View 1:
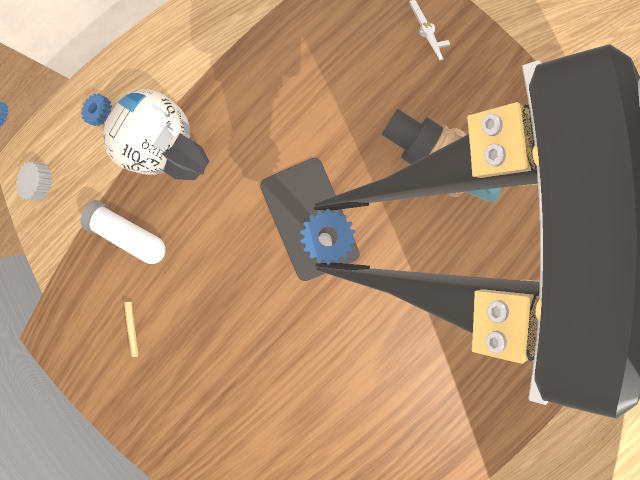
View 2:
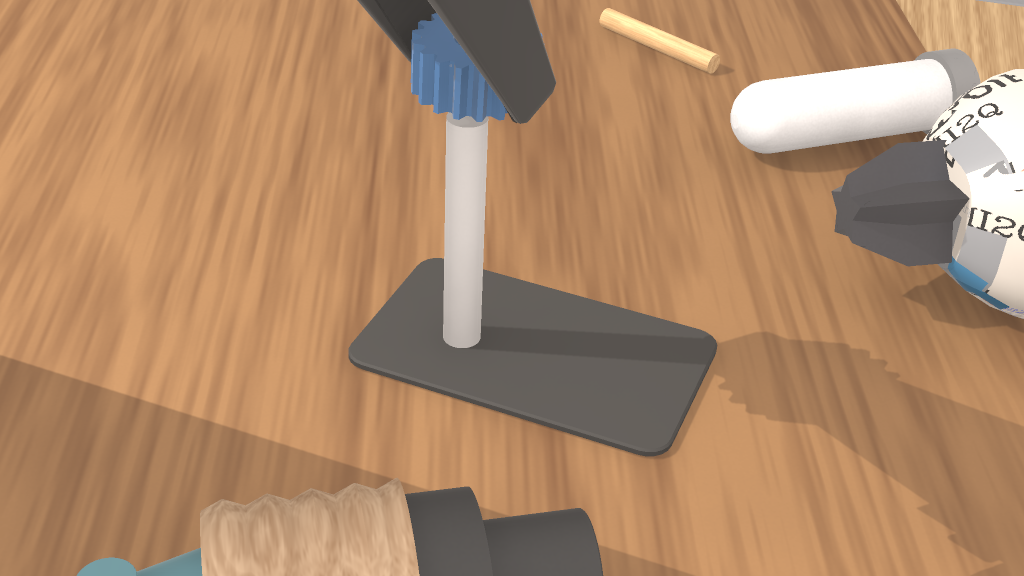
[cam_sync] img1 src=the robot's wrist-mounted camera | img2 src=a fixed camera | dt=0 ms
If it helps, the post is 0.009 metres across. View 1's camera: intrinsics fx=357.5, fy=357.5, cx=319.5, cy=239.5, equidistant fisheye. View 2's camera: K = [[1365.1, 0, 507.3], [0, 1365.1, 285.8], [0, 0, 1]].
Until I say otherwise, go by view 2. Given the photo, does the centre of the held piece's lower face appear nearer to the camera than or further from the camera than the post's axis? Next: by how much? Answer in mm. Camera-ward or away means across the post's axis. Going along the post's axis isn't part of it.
5 mm nearer

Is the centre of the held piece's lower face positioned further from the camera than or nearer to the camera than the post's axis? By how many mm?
5 mm nearer

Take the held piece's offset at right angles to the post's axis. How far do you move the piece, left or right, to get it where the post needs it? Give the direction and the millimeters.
1 mm left

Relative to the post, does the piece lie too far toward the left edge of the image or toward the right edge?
It lies too far toward the right edge.

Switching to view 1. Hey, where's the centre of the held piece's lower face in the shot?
[328, 236]

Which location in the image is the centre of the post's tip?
[323, 244]

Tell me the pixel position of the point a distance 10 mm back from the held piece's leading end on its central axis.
[328, 236]

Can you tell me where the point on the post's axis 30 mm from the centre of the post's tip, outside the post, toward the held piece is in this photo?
[322, 248]

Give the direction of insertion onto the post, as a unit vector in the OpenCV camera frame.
[0.02, -0.05, 1.00]

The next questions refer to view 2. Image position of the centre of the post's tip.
[467, 117]

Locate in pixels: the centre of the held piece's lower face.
[475, 88]

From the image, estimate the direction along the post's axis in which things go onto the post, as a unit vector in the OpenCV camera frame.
[-0.04, 0.81, 0.59]

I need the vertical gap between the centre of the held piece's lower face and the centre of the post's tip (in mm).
10

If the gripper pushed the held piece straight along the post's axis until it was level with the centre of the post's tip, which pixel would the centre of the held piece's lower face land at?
[474, 128]

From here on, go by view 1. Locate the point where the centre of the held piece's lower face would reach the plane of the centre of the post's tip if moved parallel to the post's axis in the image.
[328, 235]

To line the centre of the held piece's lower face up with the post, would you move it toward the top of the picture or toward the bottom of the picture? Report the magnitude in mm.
5 mm down

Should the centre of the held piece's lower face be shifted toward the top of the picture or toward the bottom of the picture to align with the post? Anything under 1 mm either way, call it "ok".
Down

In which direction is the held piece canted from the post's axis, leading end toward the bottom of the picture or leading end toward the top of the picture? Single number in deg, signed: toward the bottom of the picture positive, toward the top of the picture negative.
2

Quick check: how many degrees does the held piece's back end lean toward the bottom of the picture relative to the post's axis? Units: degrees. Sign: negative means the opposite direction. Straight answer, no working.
-2
